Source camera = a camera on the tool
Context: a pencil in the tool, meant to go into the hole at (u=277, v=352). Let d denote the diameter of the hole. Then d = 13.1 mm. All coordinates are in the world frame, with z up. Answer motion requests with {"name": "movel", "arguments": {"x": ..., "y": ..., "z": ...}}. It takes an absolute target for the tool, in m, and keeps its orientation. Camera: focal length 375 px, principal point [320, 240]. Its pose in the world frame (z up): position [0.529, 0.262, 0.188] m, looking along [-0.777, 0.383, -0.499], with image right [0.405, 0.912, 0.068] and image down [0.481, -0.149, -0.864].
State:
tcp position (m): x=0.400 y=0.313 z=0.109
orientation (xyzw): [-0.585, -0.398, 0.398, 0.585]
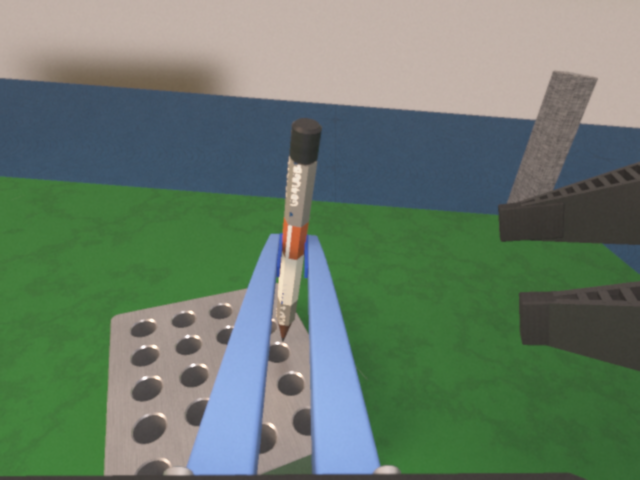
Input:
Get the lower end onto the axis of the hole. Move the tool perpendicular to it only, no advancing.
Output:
{"name": "movel", "arguments": {"x": 0.406, "y": 0.308, "z": 0.109}}
